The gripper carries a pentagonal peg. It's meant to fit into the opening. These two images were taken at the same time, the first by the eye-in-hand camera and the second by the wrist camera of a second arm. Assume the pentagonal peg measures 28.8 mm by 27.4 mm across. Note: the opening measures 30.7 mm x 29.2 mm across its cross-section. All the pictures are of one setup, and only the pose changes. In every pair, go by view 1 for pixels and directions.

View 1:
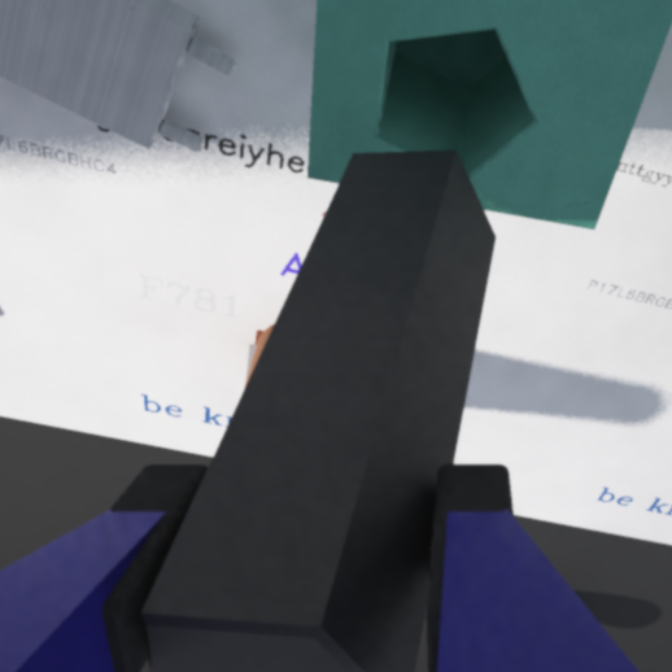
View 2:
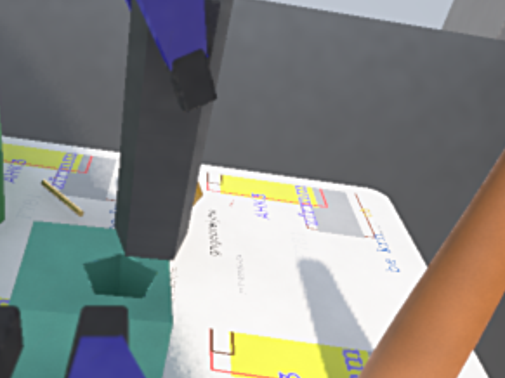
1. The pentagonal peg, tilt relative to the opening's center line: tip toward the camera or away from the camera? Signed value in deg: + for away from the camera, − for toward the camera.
+1

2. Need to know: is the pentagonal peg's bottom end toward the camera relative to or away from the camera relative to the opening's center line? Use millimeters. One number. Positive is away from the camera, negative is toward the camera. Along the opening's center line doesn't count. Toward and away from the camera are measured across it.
+9.4

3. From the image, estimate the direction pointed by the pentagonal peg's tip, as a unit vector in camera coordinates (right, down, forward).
[0.14, -0.71, 0.69]

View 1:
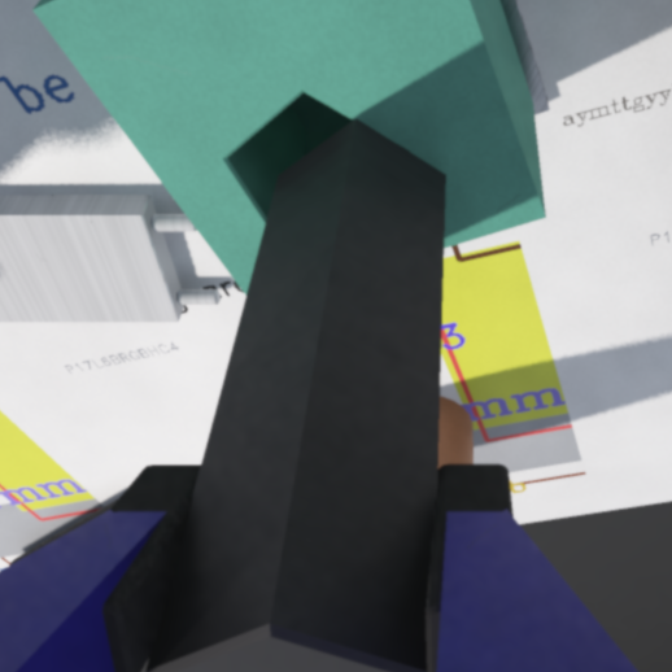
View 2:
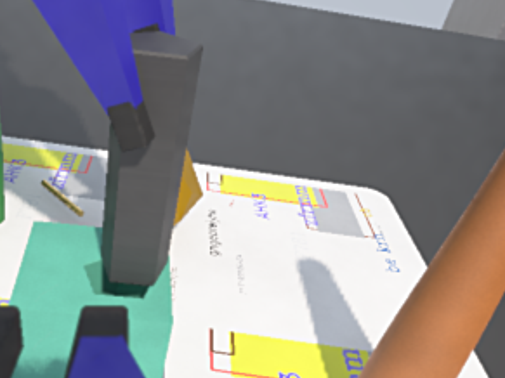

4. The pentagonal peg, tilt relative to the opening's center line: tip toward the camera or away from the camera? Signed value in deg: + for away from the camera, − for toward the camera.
+1

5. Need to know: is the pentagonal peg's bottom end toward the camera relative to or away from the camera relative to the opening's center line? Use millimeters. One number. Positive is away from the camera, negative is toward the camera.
+0.9

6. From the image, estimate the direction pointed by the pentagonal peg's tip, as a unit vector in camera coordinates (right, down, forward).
[0.01, -0.75, 0.66]

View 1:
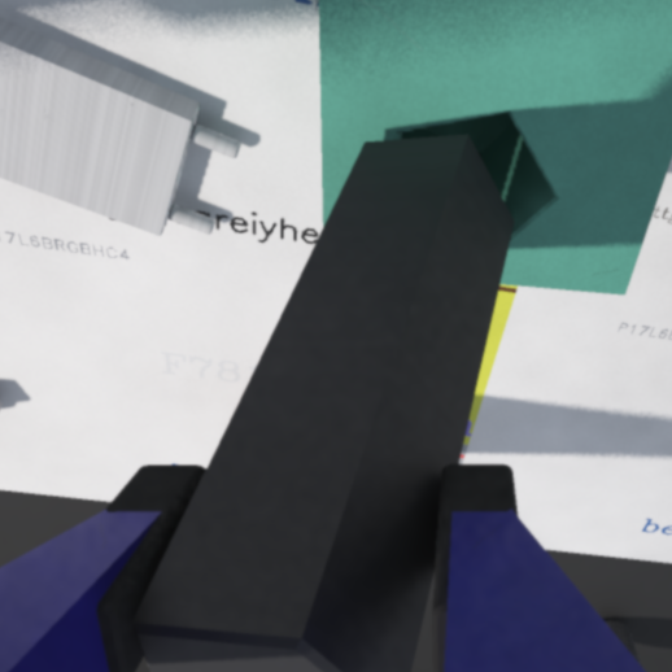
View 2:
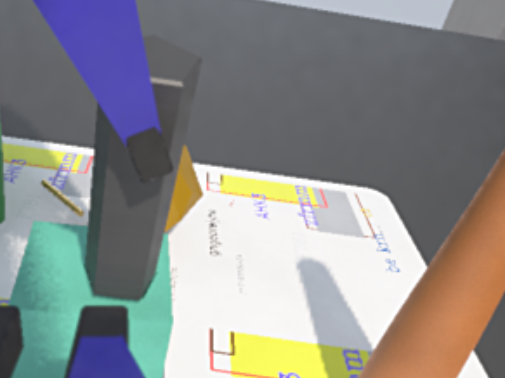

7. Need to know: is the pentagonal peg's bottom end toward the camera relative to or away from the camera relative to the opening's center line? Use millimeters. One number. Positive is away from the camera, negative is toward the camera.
-1.0

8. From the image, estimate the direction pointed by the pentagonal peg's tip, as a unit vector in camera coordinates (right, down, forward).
[0.18, -0.74, 0.65]

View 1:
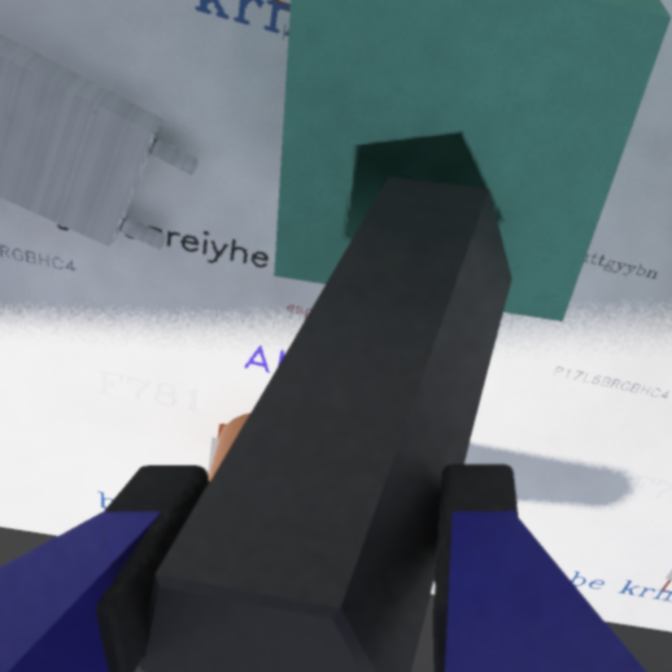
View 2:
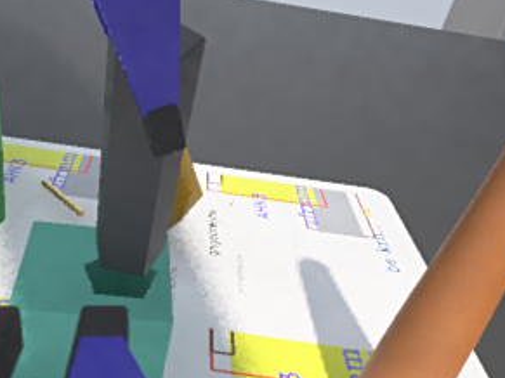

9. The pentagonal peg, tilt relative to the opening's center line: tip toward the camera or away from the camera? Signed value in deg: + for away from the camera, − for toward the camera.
+2

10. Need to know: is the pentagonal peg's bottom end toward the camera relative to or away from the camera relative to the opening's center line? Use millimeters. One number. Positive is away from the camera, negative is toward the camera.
+2.5

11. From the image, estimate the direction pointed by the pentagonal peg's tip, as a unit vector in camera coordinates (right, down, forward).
[0.19, -0.63, 0.75]

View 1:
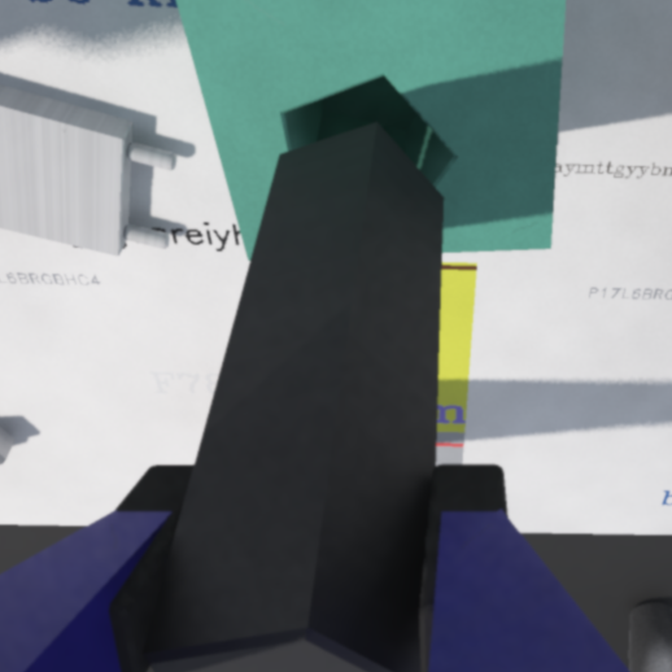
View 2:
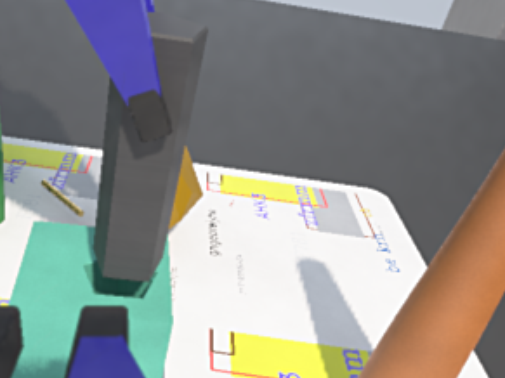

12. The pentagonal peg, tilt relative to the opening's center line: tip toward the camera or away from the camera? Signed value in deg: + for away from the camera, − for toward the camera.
-1

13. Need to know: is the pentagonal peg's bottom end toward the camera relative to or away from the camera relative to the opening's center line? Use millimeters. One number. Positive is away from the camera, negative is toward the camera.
+2.3

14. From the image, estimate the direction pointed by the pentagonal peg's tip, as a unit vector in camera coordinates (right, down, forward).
[0.01, -0.75, 0.66]

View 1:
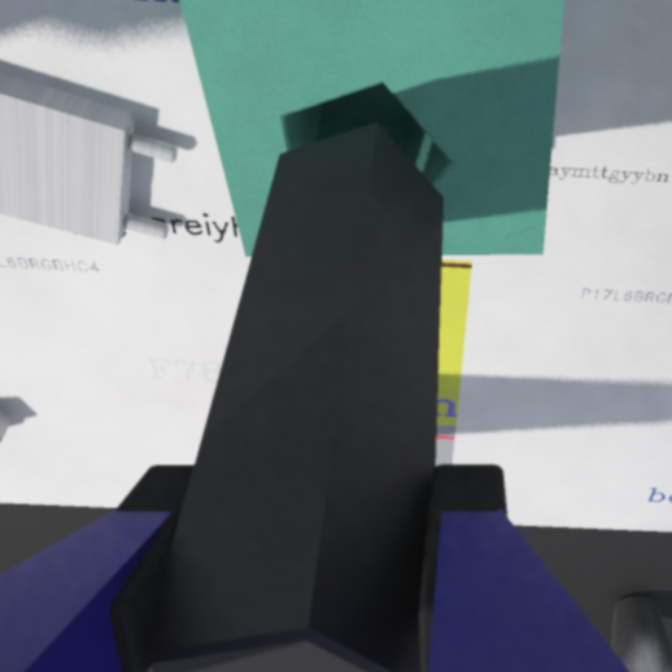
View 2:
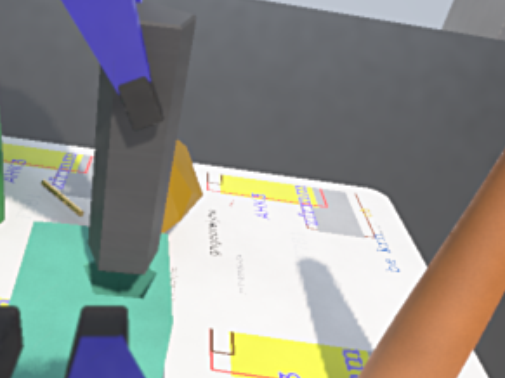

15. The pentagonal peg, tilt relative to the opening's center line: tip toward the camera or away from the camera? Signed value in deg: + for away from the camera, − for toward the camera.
0

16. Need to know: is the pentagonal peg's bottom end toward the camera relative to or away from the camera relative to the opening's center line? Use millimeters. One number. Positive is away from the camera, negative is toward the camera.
0.0

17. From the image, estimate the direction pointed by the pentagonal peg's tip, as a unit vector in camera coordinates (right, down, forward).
[0.01, -0.75, 0.66]
